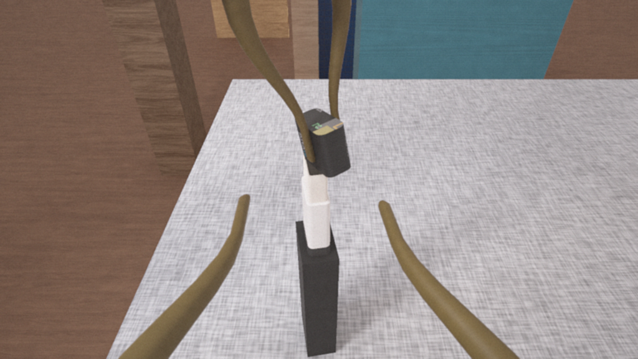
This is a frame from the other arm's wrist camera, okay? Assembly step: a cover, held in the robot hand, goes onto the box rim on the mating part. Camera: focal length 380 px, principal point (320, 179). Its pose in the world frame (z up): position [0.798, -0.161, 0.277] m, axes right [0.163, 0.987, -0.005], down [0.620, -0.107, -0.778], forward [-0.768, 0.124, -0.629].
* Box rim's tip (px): (314, 163)
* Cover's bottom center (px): (327, 162)
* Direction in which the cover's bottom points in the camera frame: [0.19, 0.80, 0.57]
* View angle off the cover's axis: 57°
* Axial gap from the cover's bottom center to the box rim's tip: 2.5 mm
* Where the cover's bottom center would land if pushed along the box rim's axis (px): (327, 166)
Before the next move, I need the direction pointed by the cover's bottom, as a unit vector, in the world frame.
[0.09, 0.17, -0.98]
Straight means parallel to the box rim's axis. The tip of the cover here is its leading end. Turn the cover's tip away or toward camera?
away
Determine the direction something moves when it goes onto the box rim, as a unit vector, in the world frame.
[0.00, 0.00, -1.00]
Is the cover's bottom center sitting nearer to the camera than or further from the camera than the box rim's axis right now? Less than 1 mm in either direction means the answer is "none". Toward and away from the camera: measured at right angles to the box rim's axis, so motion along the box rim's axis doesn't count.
Nearer
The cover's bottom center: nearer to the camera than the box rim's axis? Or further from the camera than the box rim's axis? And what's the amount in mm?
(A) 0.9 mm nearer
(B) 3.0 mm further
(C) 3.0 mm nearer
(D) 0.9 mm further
C
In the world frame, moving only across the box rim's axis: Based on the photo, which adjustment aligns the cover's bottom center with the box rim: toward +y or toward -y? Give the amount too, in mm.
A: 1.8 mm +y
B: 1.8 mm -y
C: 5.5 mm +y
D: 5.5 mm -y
D
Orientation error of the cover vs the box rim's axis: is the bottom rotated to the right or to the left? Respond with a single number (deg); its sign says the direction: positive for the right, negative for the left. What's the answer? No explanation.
+11
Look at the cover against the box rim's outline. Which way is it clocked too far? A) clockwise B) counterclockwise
B
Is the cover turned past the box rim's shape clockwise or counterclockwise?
counterclockwise
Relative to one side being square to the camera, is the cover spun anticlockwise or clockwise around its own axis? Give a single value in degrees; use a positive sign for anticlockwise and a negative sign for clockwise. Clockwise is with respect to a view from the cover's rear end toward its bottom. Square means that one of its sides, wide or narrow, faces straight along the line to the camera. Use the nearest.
+24
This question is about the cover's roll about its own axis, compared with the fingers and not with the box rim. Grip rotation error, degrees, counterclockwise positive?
-7°
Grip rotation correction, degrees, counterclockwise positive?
+7°
